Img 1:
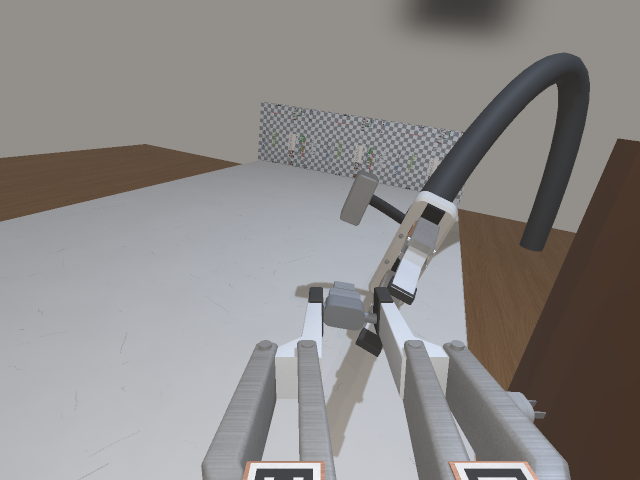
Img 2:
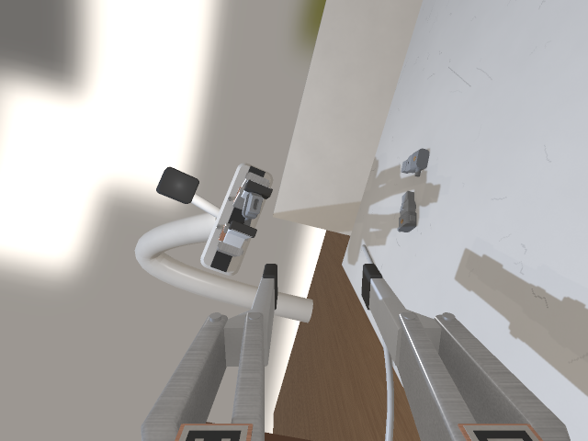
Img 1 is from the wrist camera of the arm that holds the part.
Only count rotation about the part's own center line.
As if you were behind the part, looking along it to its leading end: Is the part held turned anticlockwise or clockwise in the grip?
clockwise

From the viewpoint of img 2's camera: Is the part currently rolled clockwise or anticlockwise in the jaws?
anticlockwise

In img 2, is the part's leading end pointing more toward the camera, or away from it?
toward
